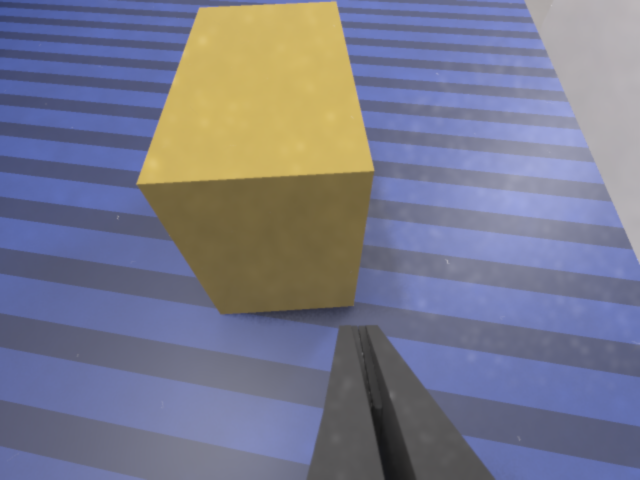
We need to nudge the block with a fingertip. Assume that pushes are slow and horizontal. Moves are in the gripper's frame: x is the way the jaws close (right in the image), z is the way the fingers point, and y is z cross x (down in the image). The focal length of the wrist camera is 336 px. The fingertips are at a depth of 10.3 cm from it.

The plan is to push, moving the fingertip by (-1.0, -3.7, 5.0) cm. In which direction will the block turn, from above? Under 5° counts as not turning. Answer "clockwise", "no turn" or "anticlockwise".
anticlockwise
